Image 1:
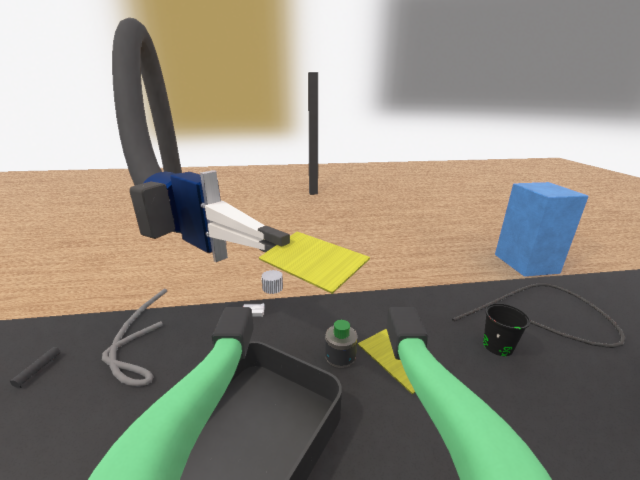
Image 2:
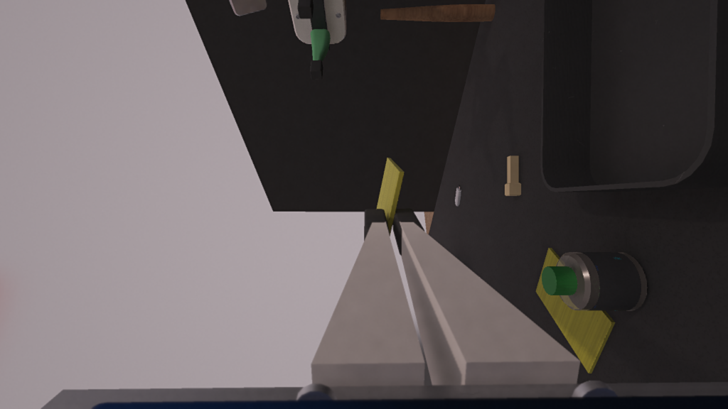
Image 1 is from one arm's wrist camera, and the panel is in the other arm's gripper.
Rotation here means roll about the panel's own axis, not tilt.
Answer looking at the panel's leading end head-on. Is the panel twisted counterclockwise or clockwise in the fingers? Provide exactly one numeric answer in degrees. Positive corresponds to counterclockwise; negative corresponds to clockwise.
12
